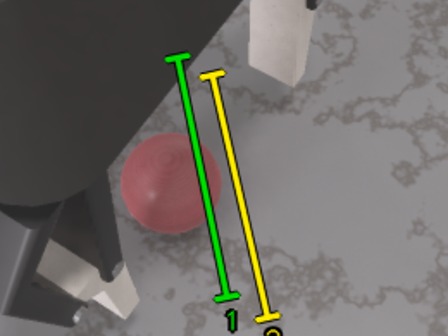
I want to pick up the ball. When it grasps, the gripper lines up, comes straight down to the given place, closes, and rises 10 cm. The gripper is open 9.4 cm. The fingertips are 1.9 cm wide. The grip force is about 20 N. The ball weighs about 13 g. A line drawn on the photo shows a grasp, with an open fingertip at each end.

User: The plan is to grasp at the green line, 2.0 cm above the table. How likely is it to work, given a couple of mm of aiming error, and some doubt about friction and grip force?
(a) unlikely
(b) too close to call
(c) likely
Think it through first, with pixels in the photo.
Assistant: Open fingertips: (177, 57) and (227, 297)
Way in: clear.
The fingers overlap it by 1.5 cm from their tips.
Width at the pads: 3.2 cm
Once gripped, the pads press on it about 10° from head-on.
Weight: about 13 g
Center of mass: (171, 183), 0.9 cm horizontally from the middle of where it's gripped
The pads can hold that.
Answer: c
